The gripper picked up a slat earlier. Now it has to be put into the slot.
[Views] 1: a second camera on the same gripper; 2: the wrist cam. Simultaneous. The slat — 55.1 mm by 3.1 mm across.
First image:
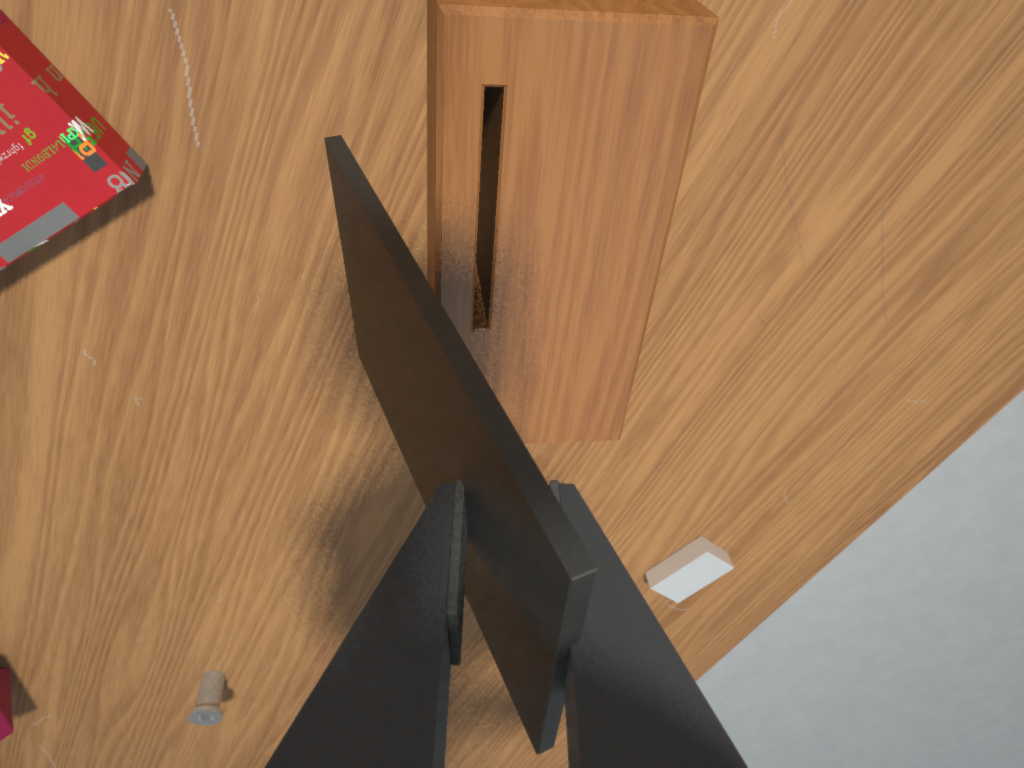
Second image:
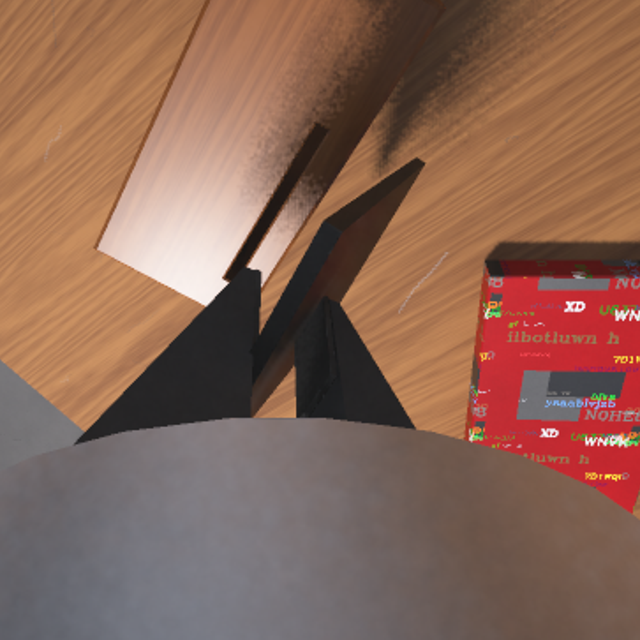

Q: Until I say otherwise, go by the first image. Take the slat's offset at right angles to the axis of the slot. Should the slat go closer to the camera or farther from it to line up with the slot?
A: Closer
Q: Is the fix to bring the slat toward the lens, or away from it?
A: Toward the lens, 4.8 mm.
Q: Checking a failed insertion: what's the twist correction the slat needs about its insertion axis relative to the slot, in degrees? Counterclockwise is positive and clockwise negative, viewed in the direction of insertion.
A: -4°
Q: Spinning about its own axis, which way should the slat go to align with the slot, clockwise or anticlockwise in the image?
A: It should go clockwise.
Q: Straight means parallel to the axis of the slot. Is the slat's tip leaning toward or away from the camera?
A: It's leaning toward the camera.
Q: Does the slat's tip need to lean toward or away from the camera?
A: It needs to lean away from the camera.
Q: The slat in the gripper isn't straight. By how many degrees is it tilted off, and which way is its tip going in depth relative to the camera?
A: 7°, tip toward the camera
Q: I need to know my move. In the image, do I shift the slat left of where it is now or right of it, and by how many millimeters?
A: Right of it, 28.8 mm
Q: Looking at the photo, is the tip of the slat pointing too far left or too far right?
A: It's pointing too far left.
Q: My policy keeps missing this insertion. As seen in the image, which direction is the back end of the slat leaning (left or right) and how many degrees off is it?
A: Right, 17 degrees
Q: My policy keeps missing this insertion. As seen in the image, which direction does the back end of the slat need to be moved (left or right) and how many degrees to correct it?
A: Left, 17 degrees
